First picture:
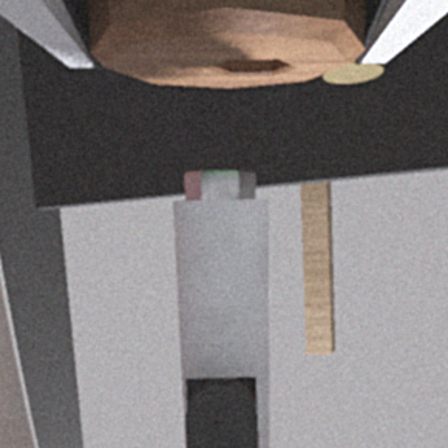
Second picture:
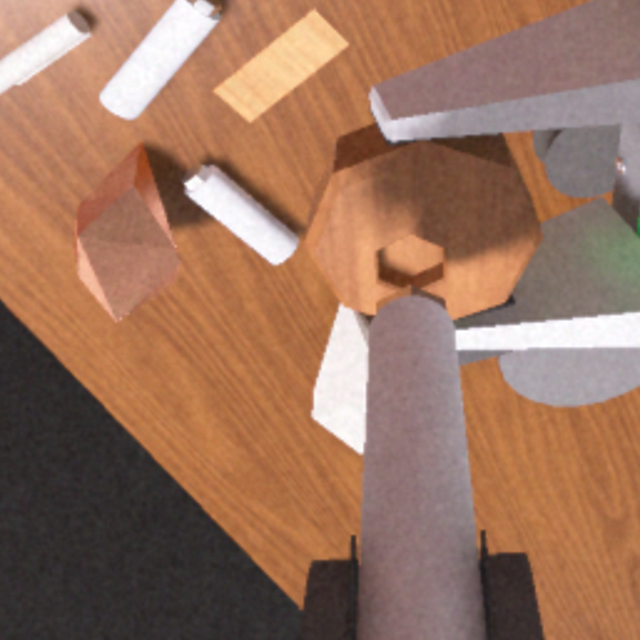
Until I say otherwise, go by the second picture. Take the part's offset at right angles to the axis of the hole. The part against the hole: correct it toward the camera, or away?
away
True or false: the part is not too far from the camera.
True
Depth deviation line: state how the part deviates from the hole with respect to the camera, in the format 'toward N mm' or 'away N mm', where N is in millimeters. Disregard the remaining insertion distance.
toward 7 mm
